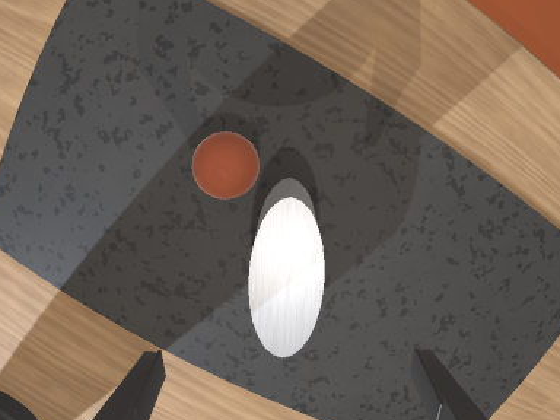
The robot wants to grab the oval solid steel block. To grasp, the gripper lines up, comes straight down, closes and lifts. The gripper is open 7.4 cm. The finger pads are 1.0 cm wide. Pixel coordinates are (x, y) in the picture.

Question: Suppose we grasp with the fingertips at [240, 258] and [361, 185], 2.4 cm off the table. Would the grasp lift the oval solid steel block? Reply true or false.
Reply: false
